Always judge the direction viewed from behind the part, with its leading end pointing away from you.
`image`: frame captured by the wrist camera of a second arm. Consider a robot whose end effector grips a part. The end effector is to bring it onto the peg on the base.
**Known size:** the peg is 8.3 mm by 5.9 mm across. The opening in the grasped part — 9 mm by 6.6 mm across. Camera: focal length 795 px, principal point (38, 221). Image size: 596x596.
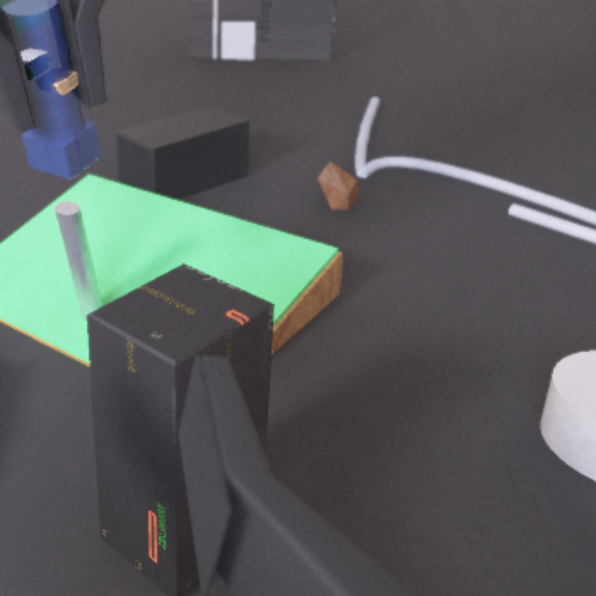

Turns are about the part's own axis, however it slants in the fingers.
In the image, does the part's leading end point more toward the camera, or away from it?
away
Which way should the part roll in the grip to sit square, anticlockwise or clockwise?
clockwise
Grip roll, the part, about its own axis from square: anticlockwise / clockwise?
anticlockwise
